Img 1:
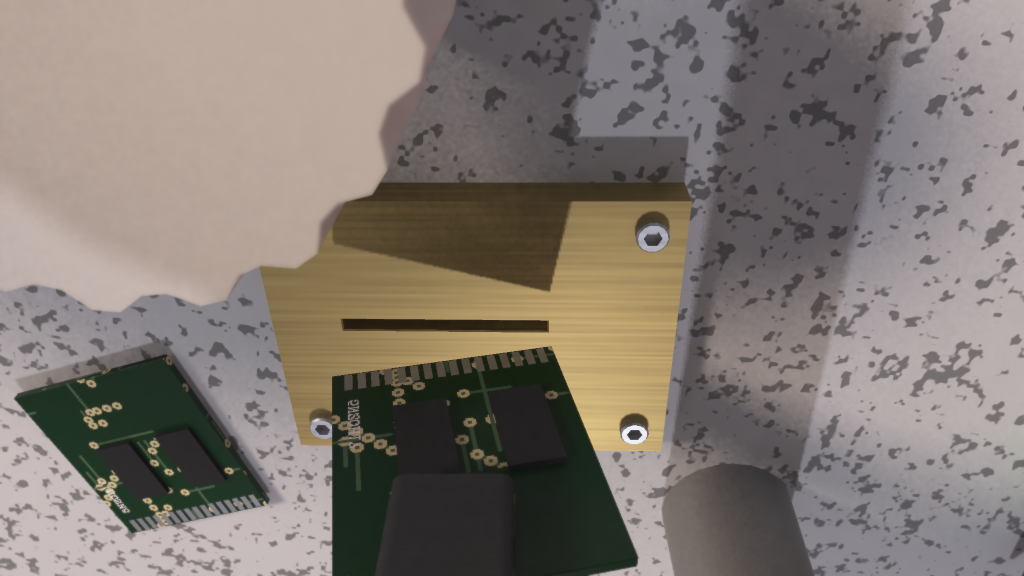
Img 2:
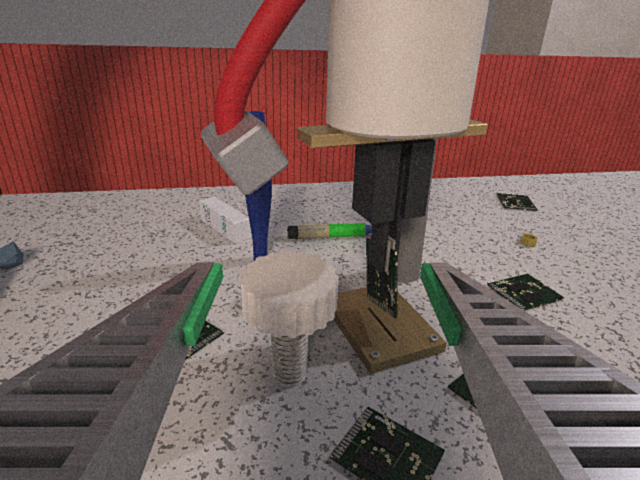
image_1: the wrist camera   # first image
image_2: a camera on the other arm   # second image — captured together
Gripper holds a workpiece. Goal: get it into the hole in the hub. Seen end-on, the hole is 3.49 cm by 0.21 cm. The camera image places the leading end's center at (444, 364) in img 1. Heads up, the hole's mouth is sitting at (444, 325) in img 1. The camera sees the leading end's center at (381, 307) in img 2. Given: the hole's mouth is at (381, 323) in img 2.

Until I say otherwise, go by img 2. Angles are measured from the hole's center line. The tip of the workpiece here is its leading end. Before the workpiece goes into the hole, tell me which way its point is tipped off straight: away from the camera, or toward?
Toward

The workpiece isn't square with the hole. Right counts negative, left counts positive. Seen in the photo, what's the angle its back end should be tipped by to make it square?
-7°

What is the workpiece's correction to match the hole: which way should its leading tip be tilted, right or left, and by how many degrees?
Left, 7 degrees

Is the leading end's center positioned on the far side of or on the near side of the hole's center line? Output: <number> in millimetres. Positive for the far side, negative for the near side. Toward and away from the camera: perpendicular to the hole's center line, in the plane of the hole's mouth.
0.9

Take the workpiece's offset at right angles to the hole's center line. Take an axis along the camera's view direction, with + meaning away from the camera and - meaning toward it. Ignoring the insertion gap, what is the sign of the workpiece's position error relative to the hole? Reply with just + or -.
+

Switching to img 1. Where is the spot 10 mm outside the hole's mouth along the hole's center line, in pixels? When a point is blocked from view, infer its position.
(436, 361)

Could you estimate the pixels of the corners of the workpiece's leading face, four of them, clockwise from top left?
(332, 375), (551, 345), (551, 353), (333, 383)

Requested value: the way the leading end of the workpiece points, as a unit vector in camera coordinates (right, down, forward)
[-0.20, -0.53, 0.82]

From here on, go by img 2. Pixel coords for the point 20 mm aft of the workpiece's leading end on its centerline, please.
(381, 277)

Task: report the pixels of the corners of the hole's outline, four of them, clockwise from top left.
(366, 307), (369, 306), (397, 340), (394, 341)

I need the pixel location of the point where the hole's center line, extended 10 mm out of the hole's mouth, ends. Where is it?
(382, 310)

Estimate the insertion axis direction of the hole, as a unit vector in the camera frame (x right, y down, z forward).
[-0.04, 0.89, 0.45]

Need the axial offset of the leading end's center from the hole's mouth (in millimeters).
11.0 mm

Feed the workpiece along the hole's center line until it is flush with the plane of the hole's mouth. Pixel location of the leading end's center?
(379, 322)

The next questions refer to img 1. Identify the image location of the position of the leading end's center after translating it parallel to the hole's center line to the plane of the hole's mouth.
(452, 324)

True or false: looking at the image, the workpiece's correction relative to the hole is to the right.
False
